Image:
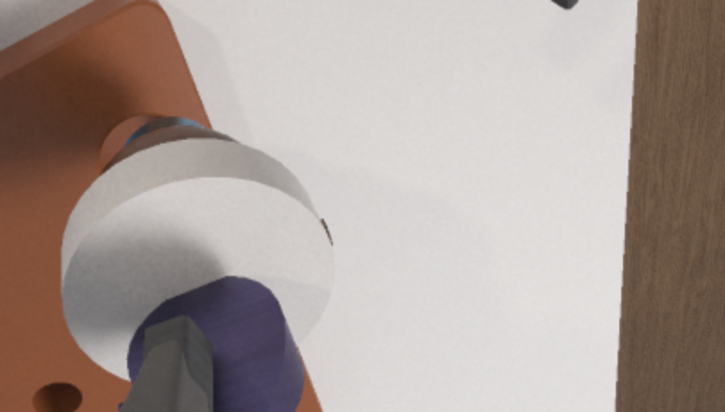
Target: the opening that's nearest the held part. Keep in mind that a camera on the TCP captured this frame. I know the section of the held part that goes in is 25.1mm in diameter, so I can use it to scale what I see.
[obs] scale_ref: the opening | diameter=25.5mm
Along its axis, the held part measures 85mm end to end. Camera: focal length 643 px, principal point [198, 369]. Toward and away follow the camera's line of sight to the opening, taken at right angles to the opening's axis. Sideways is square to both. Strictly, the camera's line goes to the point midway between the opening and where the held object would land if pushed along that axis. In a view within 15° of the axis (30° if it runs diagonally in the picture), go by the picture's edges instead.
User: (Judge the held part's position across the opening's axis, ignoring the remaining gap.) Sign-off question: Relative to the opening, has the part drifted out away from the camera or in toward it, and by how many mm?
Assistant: In toward the camera, 7 mm

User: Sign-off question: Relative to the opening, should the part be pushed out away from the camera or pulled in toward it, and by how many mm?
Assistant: Out away from the camera, 7 mm

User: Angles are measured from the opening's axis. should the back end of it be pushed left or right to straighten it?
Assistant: right

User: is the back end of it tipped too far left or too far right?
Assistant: left

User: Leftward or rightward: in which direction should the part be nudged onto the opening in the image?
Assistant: Leftward

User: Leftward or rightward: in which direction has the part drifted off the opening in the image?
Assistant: Rightward

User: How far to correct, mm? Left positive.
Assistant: 6 mm
